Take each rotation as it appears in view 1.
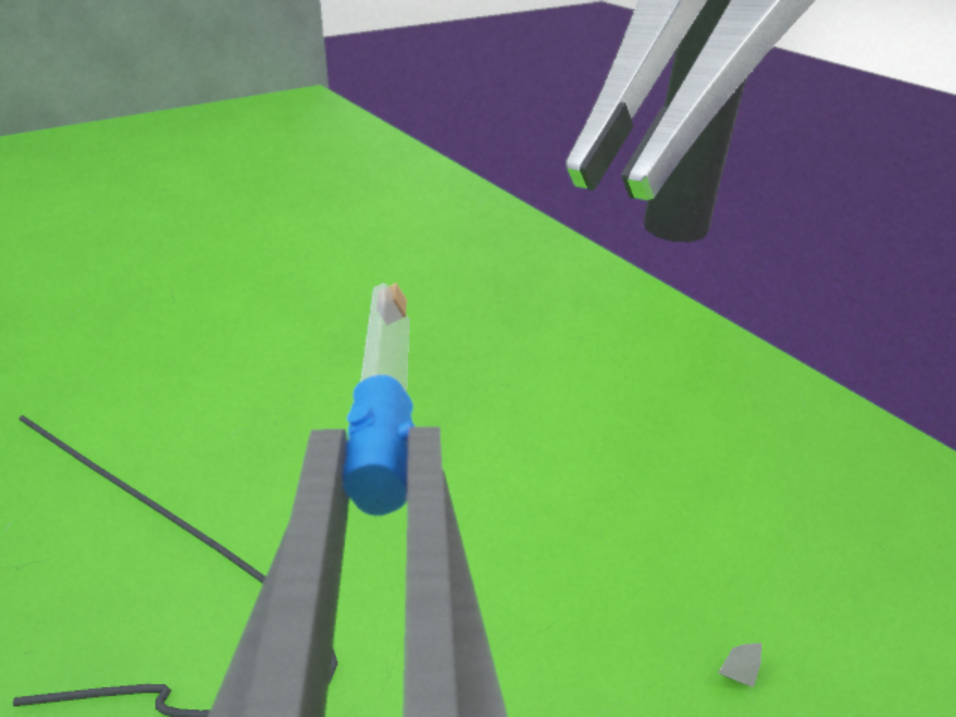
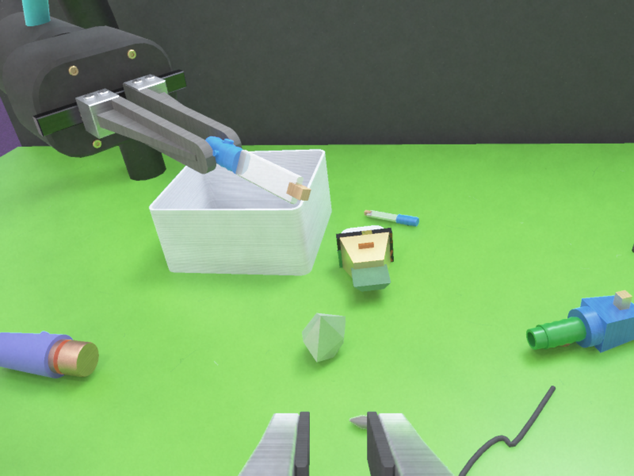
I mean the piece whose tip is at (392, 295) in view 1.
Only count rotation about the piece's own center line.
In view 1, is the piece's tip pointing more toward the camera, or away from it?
away
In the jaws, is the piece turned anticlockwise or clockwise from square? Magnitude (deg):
anticlockwise, 28°
